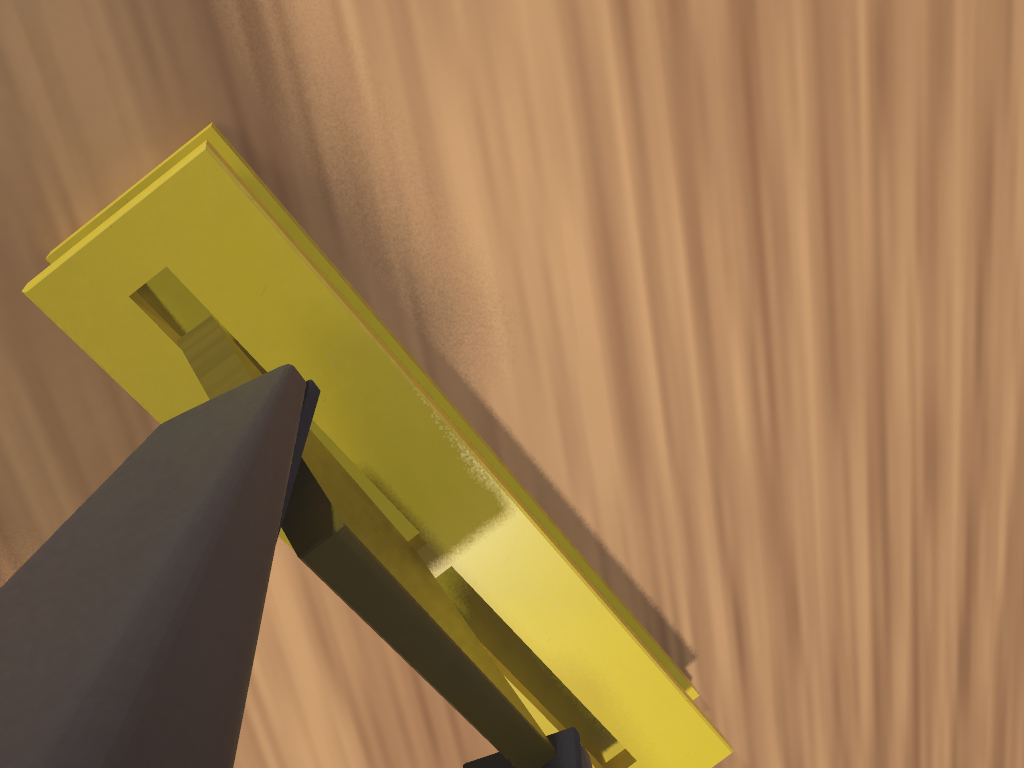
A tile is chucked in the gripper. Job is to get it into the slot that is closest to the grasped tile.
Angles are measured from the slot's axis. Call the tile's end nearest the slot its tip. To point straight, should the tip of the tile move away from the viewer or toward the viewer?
away
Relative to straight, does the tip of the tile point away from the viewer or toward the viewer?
toward
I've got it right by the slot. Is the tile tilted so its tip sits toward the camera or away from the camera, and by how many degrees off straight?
Tip toward the camera, 11°
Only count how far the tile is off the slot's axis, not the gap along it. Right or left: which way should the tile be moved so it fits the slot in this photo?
left
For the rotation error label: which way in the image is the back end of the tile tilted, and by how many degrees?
Right, 17°
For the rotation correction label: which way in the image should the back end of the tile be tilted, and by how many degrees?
Left, 17°
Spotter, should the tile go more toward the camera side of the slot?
Yes
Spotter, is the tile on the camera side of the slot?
No
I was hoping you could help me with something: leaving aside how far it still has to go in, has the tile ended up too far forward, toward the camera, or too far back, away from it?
back
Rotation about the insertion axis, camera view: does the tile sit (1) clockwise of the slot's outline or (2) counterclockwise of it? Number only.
1
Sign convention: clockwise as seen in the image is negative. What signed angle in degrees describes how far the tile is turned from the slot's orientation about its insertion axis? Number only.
-6
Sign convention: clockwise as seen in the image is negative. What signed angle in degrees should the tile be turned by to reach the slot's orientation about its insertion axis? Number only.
6
